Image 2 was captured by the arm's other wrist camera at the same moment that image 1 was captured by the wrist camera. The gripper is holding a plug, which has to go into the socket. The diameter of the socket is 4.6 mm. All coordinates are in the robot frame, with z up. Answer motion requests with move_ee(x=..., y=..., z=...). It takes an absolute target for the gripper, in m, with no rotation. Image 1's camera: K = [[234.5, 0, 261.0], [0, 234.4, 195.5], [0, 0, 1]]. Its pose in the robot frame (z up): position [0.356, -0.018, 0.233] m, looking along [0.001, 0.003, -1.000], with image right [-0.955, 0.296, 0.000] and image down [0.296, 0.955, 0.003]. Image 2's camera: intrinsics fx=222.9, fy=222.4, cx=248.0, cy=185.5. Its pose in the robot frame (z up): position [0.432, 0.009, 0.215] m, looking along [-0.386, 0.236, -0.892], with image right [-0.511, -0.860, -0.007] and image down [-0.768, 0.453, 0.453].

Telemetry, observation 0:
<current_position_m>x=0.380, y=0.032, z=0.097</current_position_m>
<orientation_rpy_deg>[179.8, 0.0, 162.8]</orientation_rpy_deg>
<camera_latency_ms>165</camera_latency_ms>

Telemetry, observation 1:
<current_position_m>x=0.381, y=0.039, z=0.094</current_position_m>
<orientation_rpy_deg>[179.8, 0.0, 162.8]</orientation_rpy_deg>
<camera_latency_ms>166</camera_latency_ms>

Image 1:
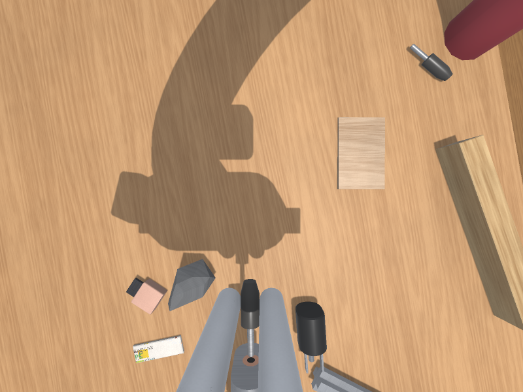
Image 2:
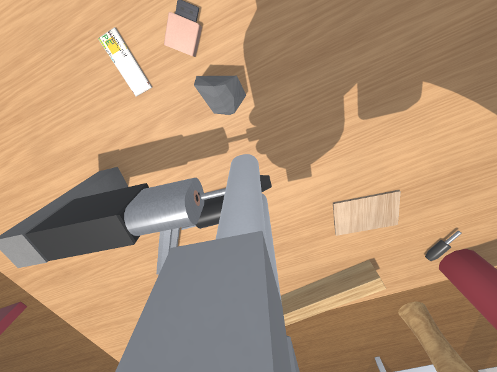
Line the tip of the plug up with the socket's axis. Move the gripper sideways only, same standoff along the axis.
move_ee(x=0.381, y=0.039, z=0.094)
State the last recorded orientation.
[179.8, 0.0, 162.8]
